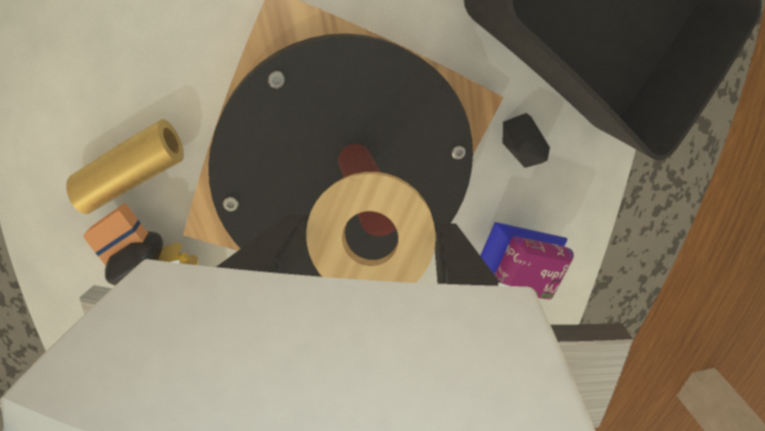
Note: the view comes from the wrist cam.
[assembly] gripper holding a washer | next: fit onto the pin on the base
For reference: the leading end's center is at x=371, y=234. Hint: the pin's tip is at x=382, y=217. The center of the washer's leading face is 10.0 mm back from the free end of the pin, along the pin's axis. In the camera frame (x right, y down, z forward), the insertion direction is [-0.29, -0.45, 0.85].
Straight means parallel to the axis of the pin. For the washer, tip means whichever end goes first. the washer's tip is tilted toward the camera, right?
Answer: no

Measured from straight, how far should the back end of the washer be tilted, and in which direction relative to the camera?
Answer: 22°, away from the camera

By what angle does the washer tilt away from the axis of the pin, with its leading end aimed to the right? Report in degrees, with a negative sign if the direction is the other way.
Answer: 10

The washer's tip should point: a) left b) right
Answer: a

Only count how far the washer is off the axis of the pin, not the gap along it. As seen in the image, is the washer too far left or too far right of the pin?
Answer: Too far left

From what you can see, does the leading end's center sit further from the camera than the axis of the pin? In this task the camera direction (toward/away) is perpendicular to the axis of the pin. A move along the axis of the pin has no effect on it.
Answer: No
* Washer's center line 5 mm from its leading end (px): x=370, y=238
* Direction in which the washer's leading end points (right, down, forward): [0.00, -0.18, 0.98]
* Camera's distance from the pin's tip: 14.5 cm
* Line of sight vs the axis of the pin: 32 degrees
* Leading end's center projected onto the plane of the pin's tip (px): x=365, y=217
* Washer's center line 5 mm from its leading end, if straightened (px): x=375, y=242
